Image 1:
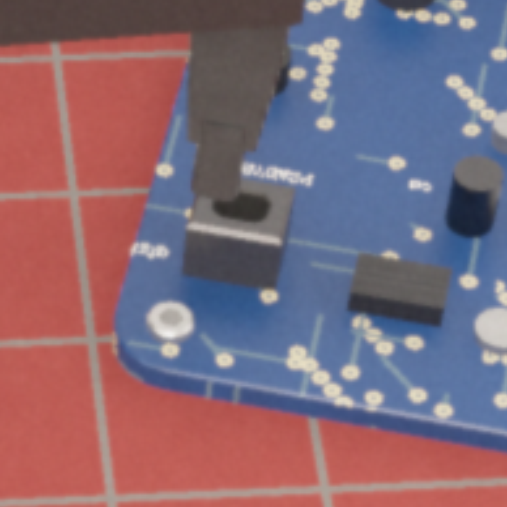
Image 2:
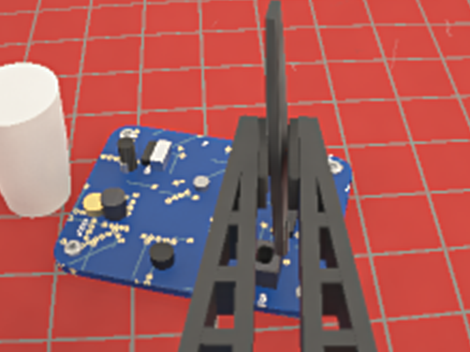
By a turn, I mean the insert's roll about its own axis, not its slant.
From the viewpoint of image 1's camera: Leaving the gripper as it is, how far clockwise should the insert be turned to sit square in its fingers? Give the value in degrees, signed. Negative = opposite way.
-8.4
